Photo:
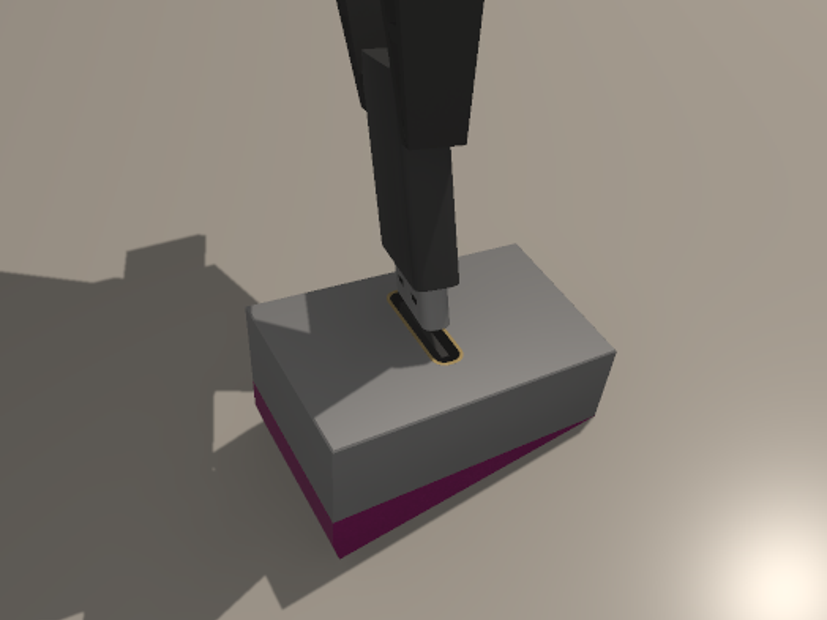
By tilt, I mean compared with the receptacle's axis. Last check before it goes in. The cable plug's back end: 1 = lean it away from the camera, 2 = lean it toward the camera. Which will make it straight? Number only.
2

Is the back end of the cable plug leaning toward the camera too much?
No

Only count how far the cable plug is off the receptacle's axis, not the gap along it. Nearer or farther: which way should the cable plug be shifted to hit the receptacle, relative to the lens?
Nearer

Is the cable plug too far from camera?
Yes

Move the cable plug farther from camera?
No

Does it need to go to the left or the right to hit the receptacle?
right

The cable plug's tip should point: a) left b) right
a

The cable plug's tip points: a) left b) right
b

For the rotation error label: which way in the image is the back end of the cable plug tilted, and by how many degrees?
Left, 9.7°

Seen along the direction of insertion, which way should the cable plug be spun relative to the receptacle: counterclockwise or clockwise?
It should be spun counterclockwise.

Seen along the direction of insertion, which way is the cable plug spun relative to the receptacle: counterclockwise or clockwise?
It's spun clockwise.
